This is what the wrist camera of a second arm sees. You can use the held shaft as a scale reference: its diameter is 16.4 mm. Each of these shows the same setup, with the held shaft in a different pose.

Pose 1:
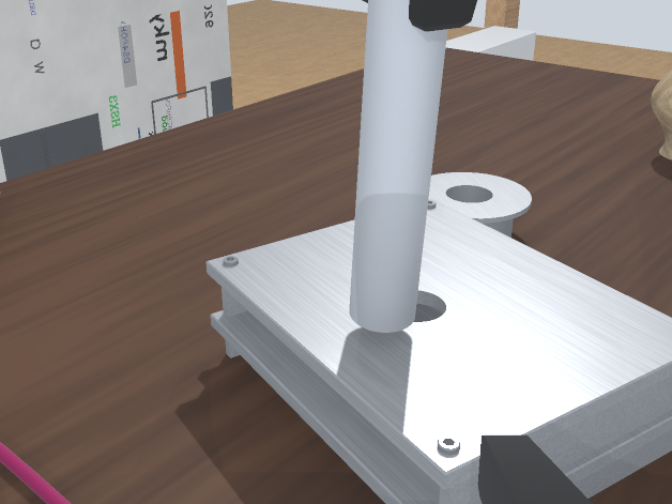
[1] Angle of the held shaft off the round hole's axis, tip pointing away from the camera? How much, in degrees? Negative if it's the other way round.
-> 4.7
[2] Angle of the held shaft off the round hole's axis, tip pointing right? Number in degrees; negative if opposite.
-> -2.9
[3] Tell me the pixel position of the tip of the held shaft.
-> [382, 312]
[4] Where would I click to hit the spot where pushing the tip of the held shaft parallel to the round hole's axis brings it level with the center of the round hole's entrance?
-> [381, 330]

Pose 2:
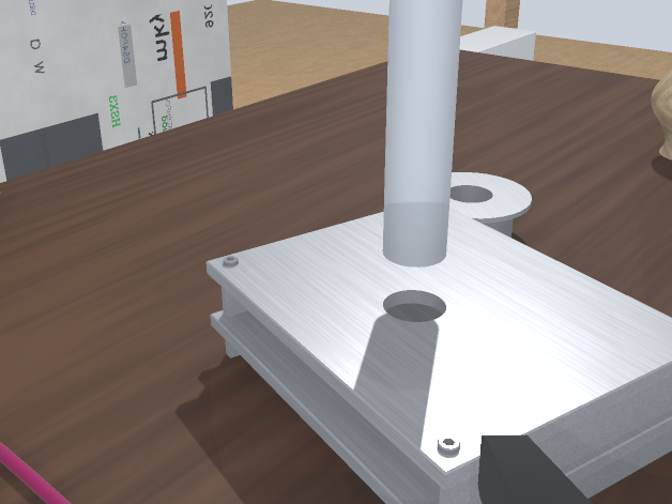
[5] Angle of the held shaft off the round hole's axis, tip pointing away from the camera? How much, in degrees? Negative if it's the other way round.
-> 0.0
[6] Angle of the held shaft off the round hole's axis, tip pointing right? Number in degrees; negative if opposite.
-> 0.0
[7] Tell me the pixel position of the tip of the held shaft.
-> [414, 252]
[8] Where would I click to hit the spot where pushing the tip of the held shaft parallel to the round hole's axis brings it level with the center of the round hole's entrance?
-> [412, 301]

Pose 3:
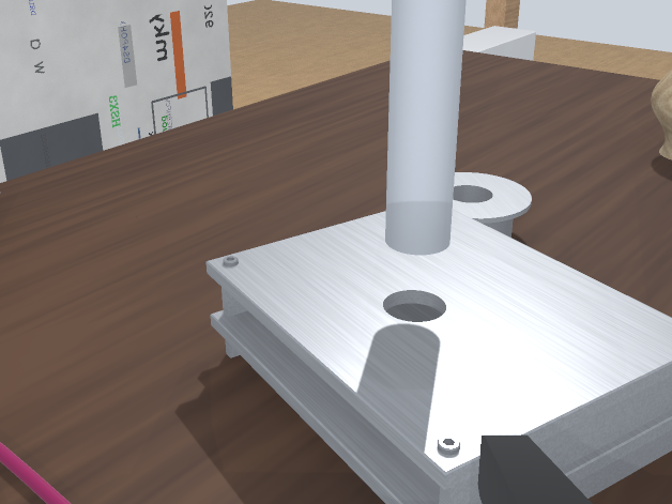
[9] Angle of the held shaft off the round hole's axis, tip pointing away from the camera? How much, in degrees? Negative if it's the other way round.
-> 0.0
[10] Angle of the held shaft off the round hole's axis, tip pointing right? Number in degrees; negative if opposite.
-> 0.0
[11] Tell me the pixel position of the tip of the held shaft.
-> [417, 240]
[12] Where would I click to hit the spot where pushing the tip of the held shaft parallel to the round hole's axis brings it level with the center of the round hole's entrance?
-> [414, 305]

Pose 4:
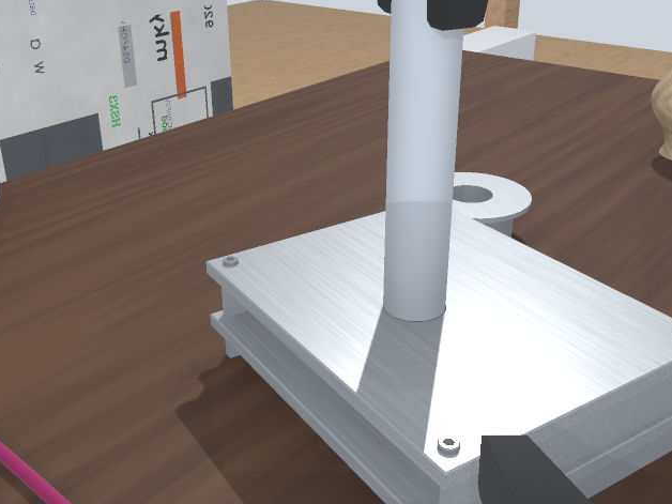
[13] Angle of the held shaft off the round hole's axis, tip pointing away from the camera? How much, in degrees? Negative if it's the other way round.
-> 0.0
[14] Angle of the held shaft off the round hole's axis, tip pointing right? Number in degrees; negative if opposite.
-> 0.0
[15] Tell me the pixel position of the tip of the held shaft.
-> [414, 304]
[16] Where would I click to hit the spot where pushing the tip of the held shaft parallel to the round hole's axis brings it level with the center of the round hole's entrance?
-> [414, 305]
